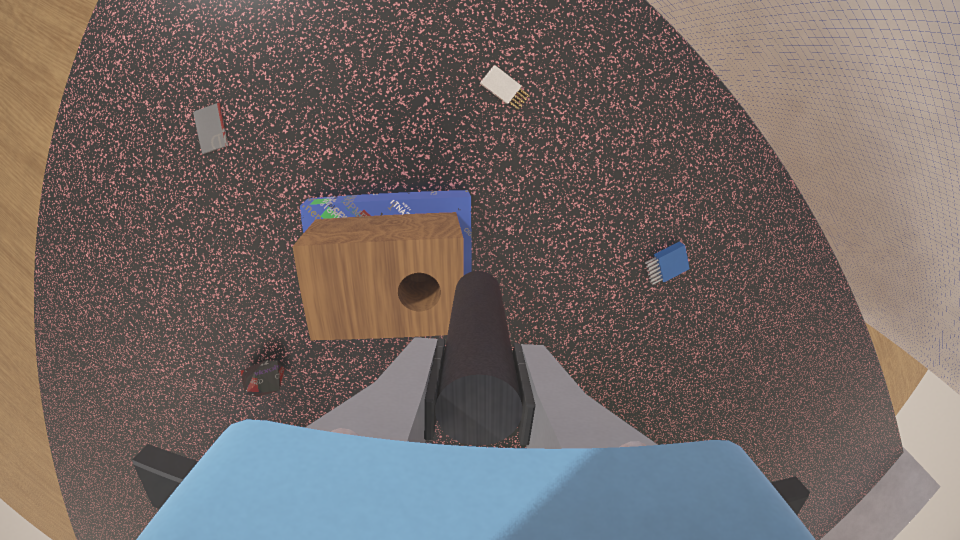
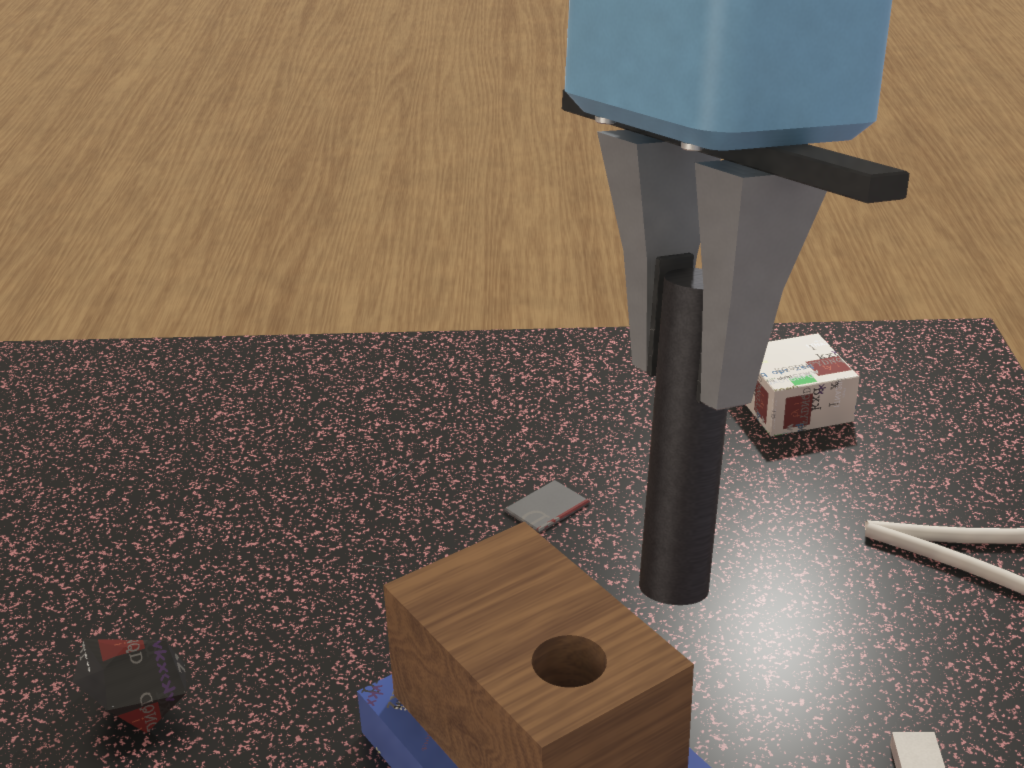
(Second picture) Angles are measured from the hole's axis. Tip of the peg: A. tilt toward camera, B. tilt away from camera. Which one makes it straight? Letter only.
B
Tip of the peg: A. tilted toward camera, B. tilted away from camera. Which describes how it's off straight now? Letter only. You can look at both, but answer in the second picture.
A
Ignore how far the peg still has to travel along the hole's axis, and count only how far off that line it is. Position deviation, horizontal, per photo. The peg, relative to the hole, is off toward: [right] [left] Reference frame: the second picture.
Right
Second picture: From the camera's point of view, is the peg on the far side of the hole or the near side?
The near side
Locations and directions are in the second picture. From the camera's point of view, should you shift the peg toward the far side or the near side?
The far side
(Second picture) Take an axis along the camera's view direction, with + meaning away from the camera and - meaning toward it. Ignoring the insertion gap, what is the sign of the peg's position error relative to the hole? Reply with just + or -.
-
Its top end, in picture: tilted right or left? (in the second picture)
right
